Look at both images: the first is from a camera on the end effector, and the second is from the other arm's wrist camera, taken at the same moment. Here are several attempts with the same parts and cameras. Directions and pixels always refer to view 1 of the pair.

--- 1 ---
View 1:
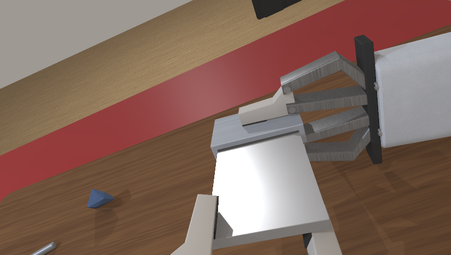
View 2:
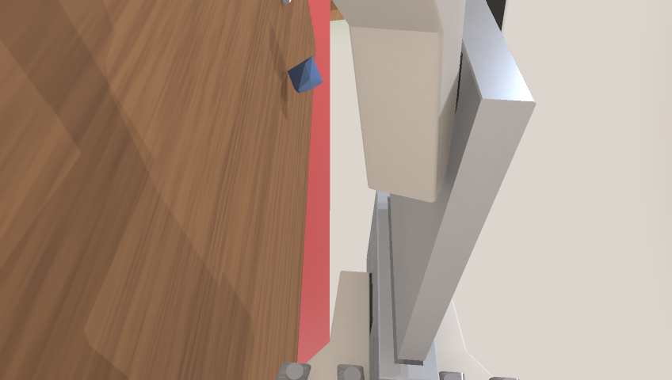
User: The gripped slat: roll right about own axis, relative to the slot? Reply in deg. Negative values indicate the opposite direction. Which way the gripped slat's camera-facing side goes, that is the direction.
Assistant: 0
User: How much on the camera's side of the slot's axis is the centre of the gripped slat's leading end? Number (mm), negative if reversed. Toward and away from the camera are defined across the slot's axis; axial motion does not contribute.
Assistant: 0.2
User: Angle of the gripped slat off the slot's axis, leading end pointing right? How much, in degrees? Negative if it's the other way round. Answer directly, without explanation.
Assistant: 0
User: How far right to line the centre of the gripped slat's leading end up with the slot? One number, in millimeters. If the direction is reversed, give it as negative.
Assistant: -0.2

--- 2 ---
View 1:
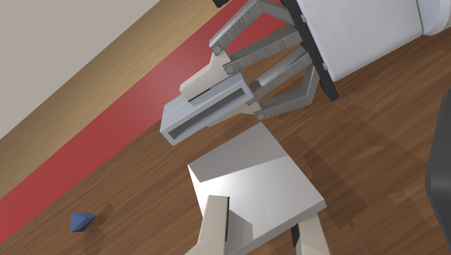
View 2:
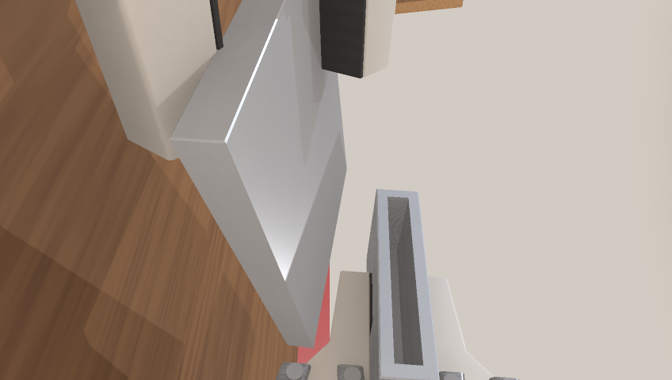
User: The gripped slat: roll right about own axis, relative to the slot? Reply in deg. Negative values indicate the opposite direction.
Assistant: 6
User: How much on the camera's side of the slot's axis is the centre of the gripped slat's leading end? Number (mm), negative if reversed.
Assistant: -21.4
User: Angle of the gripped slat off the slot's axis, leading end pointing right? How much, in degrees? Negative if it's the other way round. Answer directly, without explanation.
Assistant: -10
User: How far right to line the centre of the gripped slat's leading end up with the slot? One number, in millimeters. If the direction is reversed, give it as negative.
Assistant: -9.6

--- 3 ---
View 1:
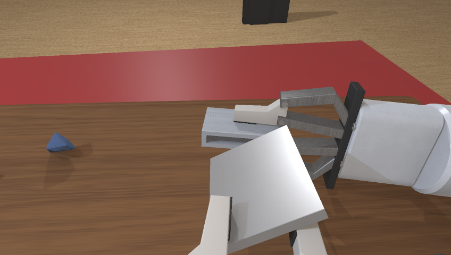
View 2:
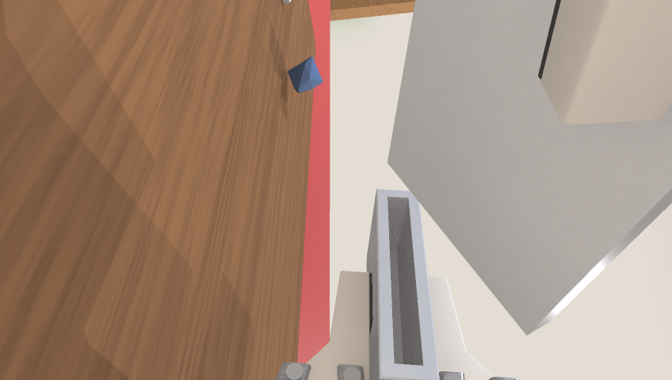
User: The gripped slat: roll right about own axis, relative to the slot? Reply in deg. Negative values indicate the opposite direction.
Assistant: -31
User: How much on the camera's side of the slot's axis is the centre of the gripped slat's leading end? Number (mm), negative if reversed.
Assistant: 10.1
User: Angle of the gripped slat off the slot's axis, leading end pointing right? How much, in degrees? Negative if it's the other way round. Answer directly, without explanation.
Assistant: -5
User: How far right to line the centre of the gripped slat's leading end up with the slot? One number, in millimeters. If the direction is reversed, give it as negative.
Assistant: -3.7
